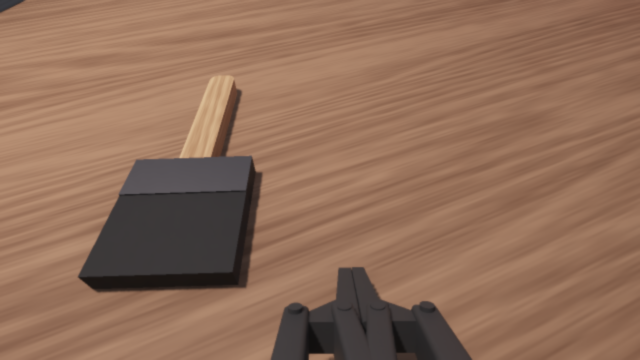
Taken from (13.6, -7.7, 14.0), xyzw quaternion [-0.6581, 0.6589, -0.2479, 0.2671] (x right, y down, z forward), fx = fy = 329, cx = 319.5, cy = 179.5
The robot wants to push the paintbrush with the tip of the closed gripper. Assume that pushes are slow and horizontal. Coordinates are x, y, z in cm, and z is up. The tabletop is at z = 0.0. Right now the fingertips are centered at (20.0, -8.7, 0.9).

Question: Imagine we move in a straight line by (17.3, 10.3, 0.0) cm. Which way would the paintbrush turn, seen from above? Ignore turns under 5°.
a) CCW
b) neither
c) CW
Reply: a

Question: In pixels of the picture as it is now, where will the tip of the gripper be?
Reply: (208, 72)

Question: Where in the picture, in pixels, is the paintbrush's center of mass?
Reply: (193, 177)

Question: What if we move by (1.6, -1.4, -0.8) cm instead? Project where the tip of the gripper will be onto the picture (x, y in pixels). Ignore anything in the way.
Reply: (377, 255)

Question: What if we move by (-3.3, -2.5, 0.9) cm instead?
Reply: (433, 358)
